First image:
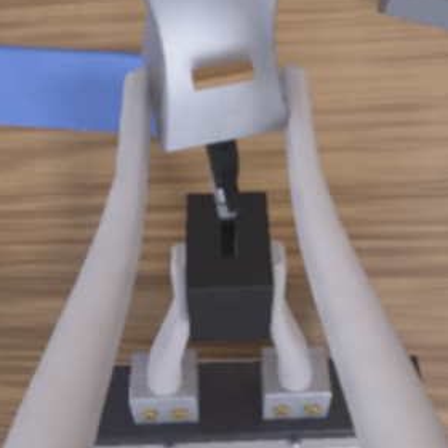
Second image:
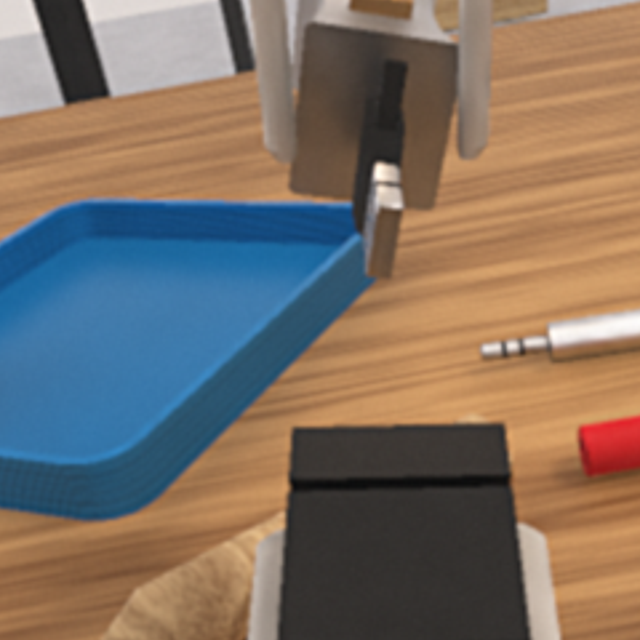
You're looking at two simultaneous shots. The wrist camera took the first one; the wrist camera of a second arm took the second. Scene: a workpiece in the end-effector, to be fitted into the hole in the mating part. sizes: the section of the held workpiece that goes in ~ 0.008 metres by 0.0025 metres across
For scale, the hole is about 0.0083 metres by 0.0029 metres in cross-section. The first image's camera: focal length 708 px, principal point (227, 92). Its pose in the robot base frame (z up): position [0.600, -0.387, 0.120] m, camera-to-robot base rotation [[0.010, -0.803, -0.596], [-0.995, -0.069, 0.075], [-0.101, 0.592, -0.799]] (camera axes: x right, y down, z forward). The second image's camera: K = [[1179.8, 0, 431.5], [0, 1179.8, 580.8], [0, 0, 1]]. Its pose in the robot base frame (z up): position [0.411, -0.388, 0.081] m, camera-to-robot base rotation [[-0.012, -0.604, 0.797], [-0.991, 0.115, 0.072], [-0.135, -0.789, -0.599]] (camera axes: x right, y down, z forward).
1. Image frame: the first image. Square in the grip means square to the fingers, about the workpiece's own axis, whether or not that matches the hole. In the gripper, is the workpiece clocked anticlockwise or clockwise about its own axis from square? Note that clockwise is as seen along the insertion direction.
Anticlockwise
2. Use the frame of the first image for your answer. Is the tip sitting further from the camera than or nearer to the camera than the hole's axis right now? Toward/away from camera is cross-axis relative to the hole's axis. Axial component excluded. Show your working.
The first image: tip at (223, 197), hole at (228, 237)
The second image: tip at (384, 243), hole at (401, 522)
Let g be the gap along the axis, d the offset away from the first image's camera, and s the offset to the right in the first image
s ≈ -0.7 mm
In the first image it looks 6.2 mm out along the axis: 0.53 g + 0.85 d = 6.2
In the second image it looks 26.5 mm out along the axis: 0.7 g - 0.72 d + 0.01 s = 26.5
Solving: g = 27.6 mm, d = -9.9 mm
So: Nearer
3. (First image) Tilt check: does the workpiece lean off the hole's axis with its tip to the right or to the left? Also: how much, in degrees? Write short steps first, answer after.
Tip at (223, 197)
30 mm back along its center line: (211, 59)
If it were straight, that would be at (220, 60)
The difference has a component of 9.4 px to the left
At about 7.84 px/mm, that's 9.4 / 7.84 = 1.2 mm
Its tail end leans asin(1.2 / 30) = 2° that way, so its tip points to the right
So: 2° right
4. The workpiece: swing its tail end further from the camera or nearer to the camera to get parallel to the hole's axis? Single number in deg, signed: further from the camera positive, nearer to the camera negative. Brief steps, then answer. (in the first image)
Tip at (223, 197)
30 mm back along its center line: (211, 59)
If it were straight, that would be at (220, 60)
The difference has a component of 1.6 px further from the camera
At about 5.44 px/mm, that's 1.6 / 5.44 = 0.3 mm
Its tail end leans asin(0.3 / 30) = 1° that way, so its tip points nearer to the camera
So: -1
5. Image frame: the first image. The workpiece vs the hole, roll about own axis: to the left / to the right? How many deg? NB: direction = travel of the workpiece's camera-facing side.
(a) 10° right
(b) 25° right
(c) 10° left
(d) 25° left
a
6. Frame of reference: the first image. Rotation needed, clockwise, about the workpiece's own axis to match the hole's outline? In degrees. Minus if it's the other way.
10
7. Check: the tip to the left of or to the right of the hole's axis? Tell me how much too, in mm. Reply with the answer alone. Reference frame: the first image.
0.7 mm left
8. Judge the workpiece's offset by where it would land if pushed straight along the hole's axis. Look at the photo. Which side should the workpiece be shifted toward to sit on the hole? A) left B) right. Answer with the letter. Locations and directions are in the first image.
B
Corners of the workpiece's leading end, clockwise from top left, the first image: (211, 179), (225, 177), (235, 215), (220, 218)
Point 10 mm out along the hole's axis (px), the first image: (227, 208)
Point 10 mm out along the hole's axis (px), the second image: (399, 445)
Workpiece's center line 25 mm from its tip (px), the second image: (373, 123)
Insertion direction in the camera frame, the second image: [0.04, 0.73, -0.68]
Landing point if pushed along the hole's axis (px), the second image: (387, 432)
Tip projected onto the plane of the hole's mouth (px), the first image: (224, 283)
